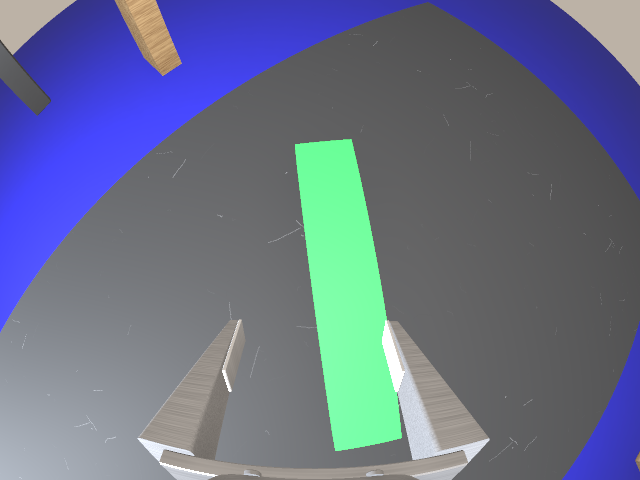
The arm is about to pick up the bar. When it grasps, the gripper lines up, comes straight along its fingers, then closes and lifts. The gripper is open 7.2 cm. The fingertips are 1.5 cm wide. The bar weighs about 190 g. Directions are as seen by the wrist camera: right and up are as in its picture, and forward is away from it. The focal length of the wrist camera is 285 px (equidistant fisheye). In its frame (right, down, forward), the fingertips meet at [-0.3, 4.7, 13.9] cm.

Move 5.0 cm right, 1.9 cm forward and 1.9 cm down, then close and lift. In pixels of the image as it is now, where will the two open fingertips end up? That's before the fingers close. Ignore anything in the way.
[338, 352] and [451, 344]

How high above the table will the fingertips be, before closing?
1.7 cm

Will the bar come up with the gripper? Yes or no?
No

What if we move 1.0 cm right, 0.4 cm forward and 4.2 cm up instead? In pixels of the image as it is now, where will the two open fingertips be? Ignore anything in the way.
[262, 248] and [402, 249]

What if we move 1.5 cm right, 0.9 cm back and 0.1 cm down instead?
[268, 339] and [415, 336]

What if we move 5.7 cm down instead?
[251, 420] and [376, 420]
